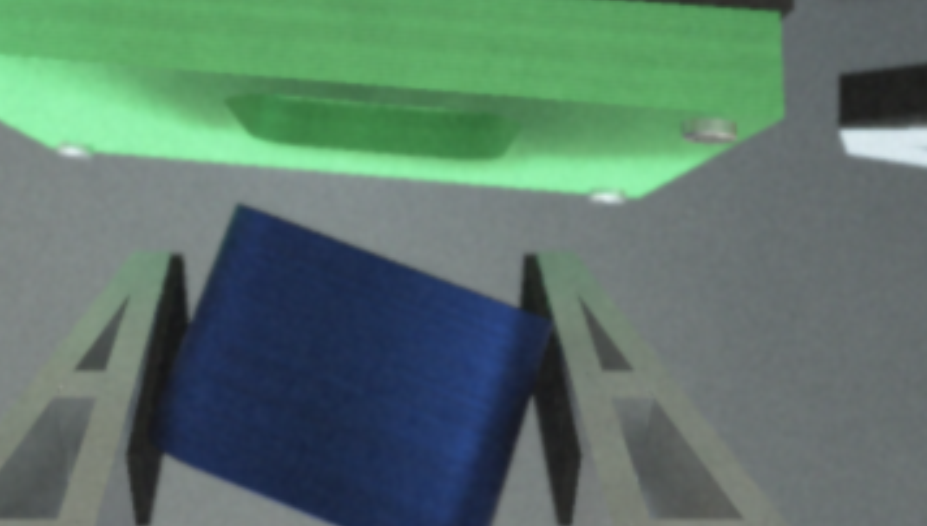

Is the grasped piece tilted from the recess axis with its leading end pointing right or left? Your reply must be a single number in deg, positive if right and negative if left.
15
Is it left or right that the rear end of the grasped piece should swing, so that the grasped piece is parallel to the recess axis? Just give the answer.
right
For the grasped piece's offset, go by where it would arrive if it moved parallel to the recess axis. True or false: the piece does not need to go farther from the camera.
False
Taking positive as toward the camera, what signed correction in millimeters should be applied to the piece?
-10.8 mm
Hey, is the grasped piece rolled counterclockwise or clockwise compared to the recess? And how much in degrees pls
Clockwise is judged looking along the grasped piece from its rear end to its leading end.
clockwise, 2 deg
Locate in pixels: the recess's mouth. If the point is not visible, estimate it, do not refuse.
(373, 130)
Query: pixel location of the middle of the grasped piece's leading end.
(389, 263)
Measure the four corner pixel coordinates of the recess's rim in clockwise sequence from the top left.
(214, 90), (529, 115), (498, 163), (254, 142)
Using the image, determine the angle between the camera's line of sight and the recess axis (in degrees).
80 deg
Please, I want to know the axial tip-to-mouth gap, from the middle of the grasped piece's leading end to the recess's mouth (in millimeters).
15.9 mm
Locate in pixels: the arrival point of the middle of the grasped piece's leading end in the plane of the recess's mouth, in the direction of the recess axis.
(401, 116)
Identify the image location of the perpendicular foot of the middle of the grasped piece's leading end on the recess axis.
(361, 266)
